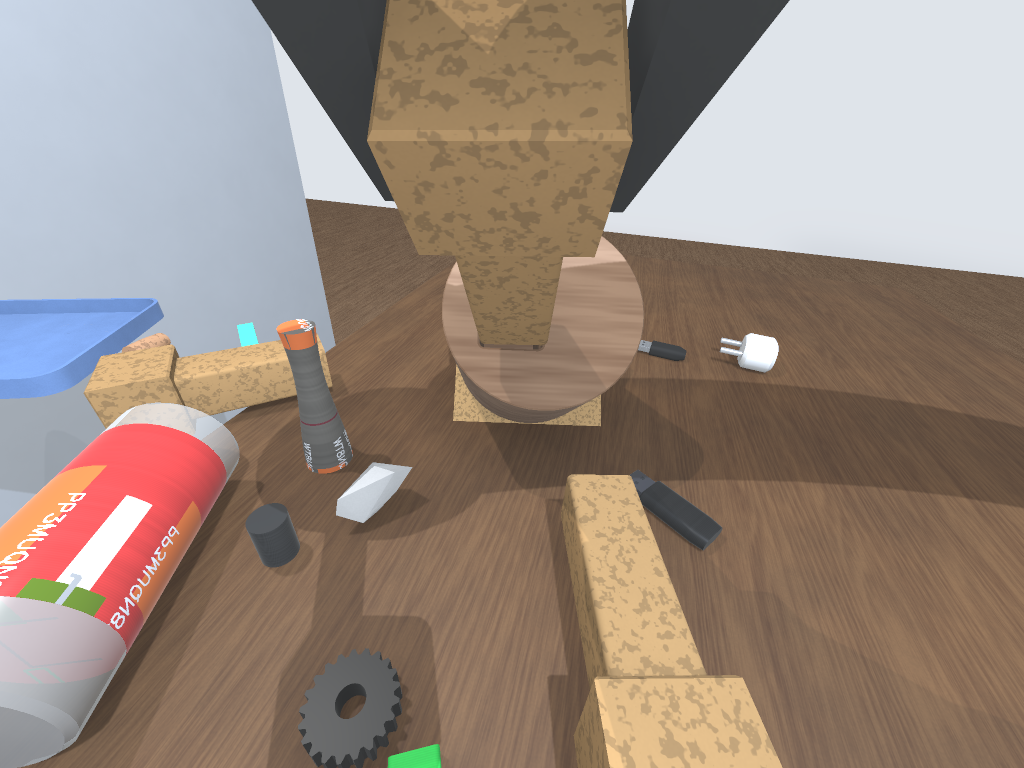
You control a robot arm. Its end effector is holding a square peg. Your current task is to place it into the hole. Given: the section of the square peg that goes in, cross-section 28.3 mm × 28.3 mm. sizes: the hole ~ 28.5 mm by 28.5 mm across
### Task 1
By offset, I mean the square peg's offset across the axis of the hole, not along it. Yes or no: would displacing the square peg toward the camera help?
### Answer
No
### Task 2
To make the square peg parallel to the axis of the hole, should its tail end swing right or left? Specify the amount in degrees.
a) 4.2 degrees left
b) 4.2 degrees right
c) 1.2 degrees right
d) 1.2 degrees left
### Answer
b
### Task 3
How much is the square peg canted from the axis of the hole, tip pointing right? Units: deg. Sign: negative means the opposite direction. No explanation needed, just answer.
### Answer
4.2
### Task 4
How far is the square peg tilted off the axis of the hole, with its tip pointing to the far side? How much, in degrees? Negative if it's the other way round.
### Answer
-3.4
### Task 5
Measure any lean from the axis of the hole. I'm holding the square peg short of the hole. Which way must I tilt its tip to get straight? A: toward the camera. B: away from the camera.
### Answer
B
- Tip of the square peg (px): [514, 312]
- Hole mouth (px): [512, 317]
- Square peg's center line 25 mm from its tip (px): [513, 285]
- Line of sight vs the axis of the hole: 18.9 degrees
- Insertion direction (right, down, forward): [-0.03, 0.17, 0.98]
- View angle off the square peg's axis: 23.3 degrees
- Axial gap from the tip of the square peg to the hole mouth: 0.0123 m
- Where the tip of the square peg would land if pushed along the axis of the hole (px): [513, 322]
